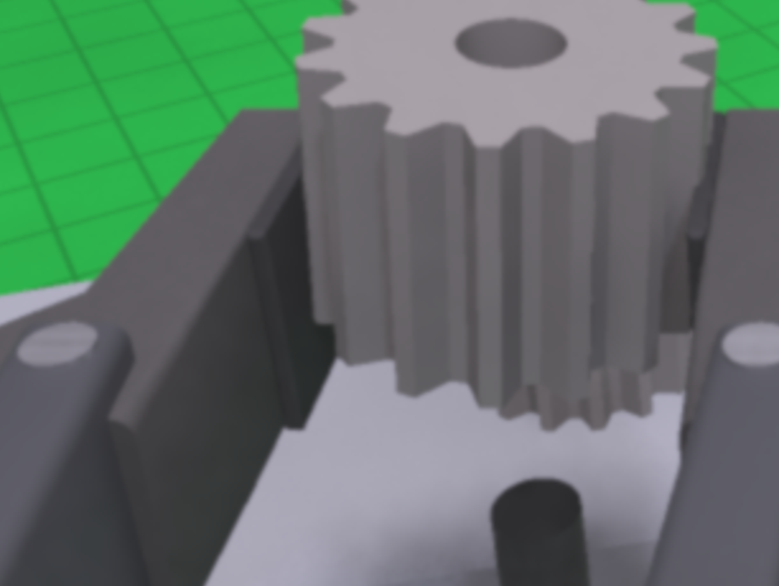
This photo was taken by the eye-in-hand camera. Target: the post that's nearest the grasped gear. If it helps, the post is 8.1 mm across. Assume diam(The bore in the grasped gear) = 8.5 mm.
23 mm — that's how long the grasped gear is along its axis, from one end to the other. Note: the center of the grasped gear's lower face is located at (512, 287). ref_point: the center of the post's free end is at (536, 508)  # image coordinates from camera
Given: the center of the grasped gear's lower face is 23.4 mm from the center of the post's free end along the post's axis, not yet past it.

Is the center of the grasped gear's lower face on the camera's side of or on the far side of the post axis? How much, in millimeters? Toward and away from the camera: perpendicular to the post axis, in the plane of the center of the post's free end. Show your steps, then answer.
Lower end at (512, 287), post at (536, 508)
Gap along the axis ≈ 23.4 mm
Pushed straight on, it lands at (538, 502)
Its miss has a component of 5.8 px away from the camera
Scale that way ≈ 7.64 px/mm
Offset = 5.8 / 7.64 = 0.8 mm
=> Far side, 0.8 mm

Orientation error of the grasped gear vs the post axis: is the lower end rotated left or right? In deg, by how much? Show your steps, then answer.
Lower end at (512, 287)
20 mm back along its center line: (511, 73)
If it were straight, that would be at (485, 73)
The difference has a component of 25.4 px right
At about 13.29 px/mm, that's 25.4 / 13.29 = 1.9 mm
Its tail end leans asin(1.9 / 20) = 5° that way, so its lower end points left
=> Left, 5°
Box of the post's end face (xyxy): [489, 477, 581, 540]
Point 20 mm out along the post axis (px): (513, 326)
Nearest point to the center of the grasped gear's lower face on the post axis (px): (509, 292)
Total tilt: 6°
